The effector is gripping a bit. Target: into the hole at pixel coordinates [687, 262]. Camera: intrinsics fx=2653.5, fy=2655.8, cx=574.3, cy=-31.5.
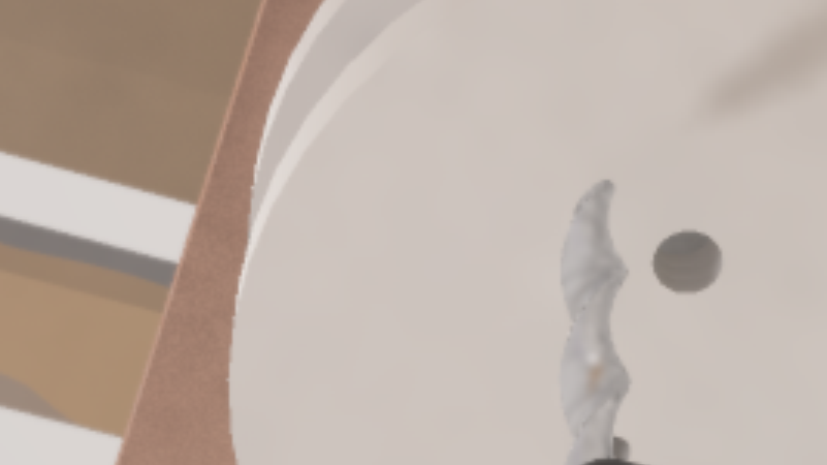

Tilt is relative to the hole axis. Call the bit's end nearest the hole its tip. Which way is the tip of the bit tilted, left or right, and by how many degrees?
Right, 4 degrees
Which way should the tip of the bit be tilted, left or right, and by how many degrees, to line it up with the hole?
Left, 4 degrees
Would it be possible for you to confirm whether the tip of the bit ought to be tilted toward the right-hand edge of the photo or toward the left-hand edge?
It ought to be tilted toward the left-hand edge.
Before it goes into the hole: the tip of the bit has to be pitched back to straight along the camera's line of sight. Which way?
Away from the lens
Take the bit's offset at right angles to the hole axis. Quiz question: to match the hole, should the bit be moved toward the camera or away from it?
Away from it
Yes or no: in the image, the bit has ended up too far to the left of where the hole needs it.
Yes
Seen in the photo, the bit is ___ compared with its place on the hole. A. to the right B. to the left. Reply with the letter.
B
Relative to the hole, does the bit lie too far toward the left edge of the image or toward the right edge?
It lies too far toward the left edge.
